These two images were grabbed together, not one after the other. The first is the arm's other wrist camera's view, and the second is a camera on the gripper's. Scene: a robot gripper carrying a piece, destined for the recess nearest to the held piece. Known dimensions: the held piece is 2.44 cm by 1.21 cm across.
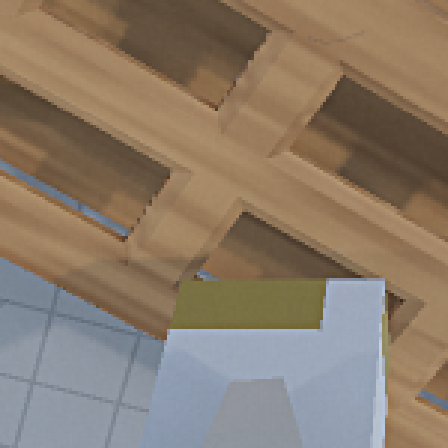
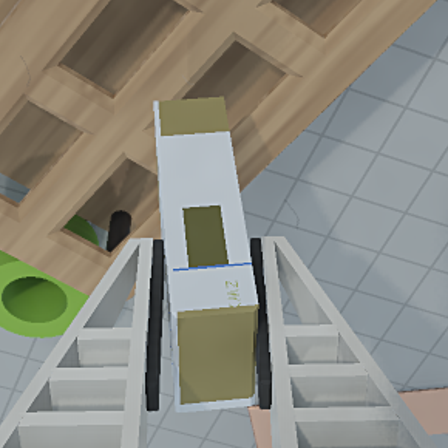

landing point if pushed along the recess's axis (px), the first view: (290, 259)
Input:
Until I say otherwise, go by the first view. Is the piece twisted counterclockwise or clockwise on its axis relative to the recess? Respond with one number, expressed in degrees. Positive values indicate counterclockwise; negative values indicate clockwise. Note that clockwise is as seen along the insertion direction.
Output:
+37
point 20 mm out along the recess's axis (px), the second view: (220, 174)
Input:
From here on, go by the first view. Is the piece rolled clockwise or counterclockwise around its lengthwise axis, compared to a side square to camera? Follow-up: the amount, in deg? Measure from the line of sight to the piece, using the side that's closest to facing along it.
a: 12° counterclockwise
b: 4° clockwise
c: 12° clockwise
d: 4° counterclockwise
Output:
a
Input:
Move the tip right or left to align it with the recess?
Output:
right
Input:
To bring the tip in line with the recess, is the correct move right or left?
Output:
right
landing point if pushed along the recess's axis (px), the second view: (192, 107)
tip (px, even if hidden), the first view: (287, 313)
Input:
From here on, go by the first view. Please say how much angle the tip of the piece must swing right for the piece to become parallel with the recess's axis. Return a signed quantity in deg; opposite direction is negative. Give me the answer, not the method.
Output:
-4
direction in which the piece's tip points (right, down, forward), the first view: [0.11, -0.57, 0.81]
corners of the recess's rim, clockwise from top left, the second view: (235, 44), (289, 79), (208, 161), (156, 129)
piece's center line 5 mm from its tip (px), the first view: (283, 341)
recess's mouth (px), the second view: (221, 105)
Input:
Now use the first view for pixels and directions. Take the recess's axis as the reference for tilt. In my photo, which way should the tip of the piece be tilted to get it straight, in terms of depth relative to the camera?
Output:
Away from the camera
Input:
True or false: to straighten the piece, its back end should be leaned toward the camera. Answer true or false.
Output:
true
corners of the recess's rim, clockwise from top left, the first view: (243, 215), (405, 306), (351, 371), (191, 285)
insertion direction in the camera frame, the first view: [0.03, -0.46, 0.89]
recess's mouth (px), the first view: (298, 296)
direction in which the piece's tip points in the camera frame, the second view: [-0.10, -0.60, 0.80]
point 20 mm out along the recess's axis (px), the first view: (295, 391)
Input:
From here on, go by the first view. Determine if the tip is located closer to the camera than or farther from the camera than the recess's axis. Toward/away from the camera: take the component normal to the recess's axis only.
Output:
closer
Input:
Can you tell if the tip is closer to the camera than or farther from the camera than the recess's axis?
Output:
closer
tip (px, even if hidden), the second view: (189, 147)
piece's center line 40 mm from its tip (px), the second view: (212, 336)
